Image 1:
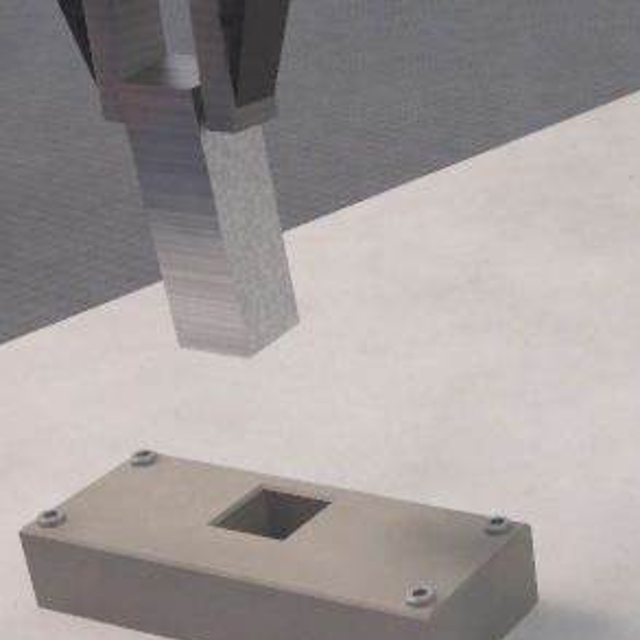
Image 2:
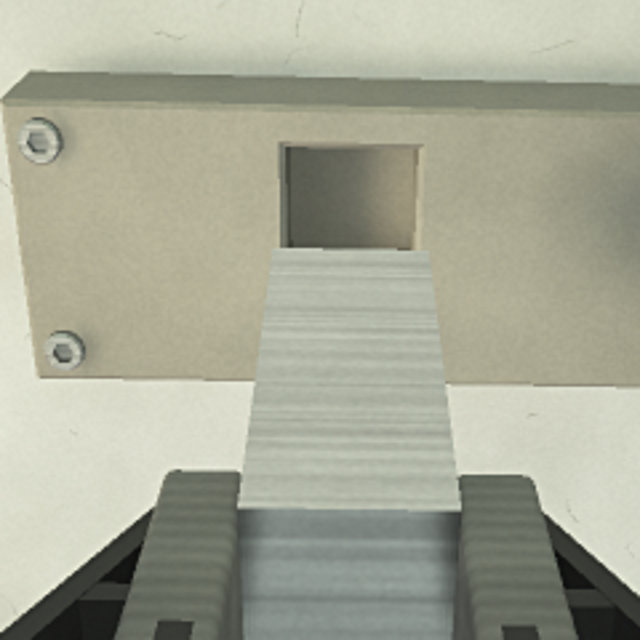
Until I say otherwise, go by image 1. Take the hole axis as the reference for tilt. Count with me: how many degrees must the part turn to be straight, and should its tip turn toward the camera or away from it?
2 degrees, toward the camera.
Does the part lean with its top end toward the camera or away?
toward
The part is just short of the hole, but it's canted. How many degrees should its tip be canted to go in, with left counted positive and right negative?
+2°
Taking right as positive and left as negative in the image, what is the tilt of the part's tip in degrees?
2°
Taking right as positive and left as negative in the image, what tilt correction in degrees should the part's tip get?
-2°
